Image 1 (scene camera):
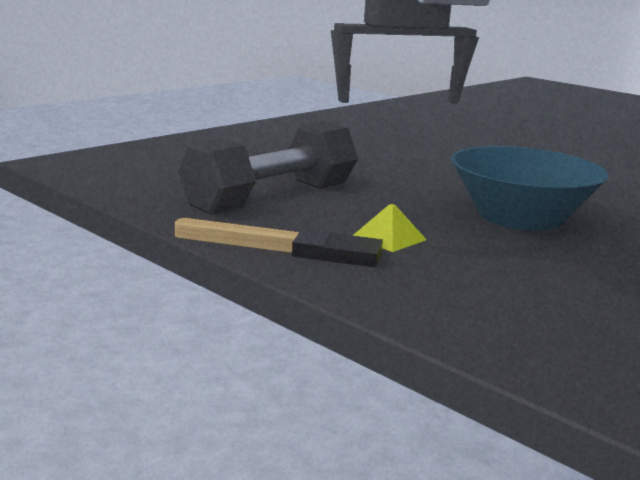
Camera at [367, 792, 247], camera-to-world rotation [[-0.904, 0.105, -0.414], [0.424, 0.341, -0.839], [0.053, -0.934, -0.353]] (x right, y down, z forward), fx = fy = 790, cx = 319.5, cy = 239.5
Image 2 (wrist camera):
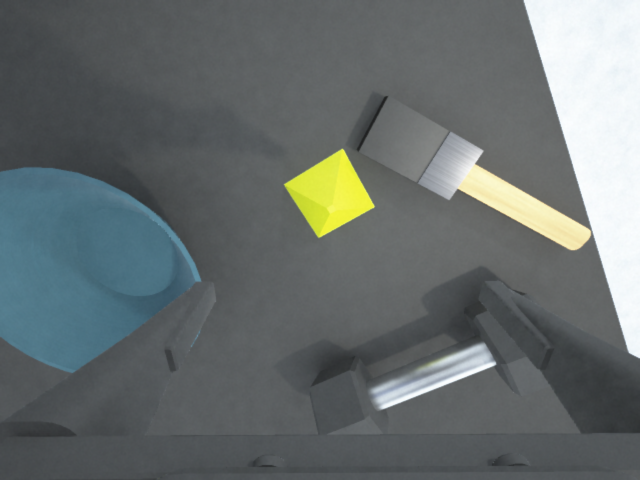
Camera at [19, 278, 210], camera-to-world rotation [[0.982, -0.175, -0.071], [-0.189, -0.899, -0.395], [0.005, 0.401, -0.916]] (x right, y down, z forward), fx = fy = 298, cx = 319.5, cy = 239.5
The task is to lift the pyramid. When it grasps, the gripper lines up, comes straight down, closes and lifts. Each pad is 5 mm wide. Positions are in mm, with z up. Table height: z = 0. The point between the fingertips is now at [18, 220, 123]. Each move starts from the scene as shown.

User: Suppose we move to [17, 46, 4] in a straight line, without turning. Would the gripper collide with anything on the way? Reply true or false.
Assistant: true

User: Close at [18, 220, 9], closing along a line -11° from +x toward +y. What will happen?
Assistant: It slips out of the fingers as they lift.
